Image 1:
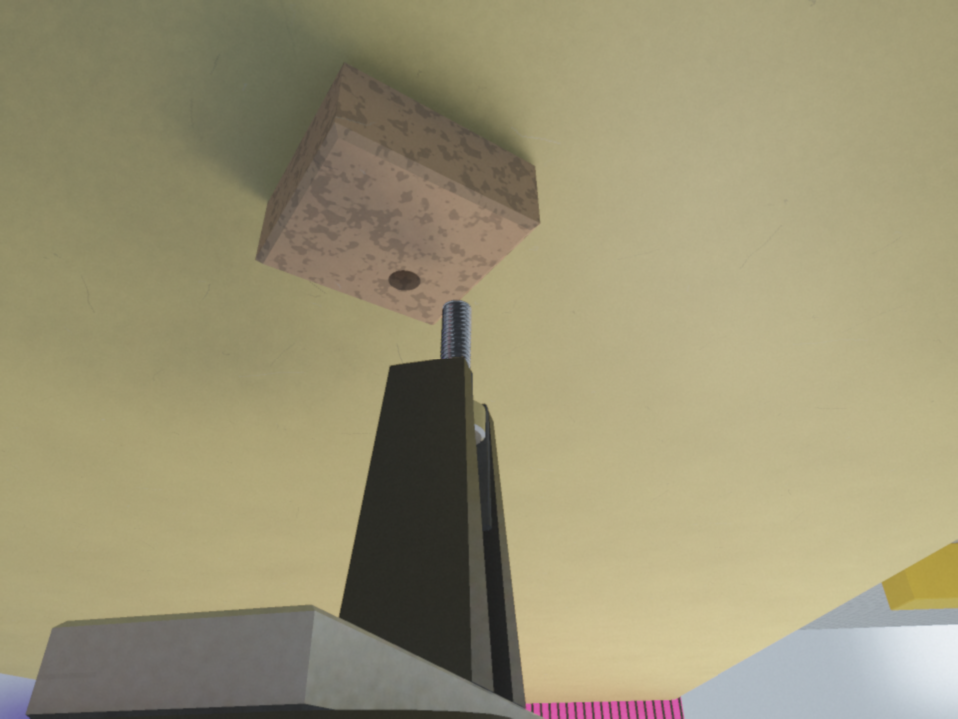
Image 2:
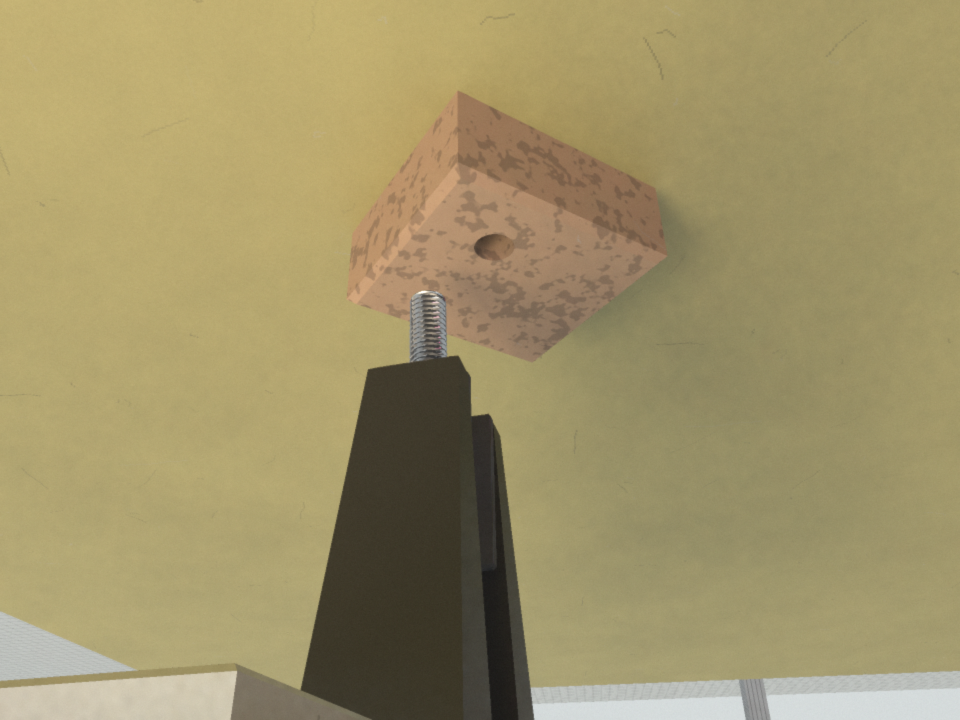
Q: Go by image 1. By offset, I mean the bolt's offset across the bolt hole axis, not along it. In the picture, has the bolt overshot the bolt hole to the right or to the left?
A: It has overshot to the right.

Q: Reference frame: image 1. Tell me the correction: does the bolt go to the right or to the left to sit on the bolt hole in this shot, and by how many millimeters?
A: To the left, 10.9 millimeters

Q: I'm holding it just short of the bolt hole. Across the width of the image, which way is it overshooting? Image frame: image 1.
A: To the right.

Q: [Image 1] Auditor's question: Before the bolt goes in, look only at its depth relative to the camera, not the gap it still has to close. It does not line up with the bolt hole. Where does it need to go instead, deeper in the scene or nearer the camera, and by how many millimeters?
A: Deeper in the scene, 3.1 mm
